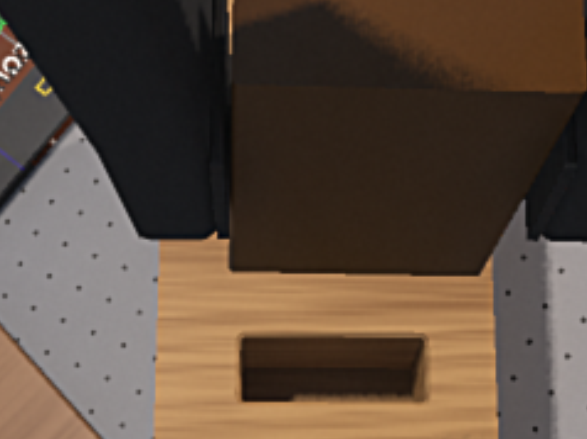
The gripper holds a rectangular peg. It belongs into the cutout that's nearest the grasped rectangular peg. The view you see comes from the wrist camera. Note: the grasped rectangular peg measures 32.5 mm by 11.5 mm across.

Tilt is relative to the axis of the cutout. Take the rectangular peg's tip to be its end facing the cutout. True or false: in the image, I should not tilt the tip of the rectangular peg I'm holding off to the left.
True
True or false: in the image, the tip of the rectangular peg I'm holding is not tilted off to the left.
False
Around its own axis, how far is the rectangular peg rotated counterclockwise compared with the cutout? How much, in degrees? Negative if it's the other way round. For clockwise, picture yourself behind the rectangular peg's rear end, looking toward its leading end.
0
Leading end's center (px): (354,232)
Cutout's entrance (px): (332,368)
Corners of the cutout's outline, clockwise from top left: (239,335), (425,336), (426,402), (239,400)
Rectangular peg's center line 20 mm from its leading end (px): (373,164)
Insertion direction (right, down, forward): [0.01, 0.23, 0.97]
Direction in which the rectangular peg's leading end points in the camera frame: [-0.03, 0.23, 0.97]
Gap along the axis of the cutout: 63.4 mm
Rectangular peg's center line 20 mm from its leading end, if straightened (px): (366,164)
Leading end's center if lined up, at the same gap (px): (357,231)
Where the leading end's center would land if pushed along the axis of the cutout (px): (331,369)
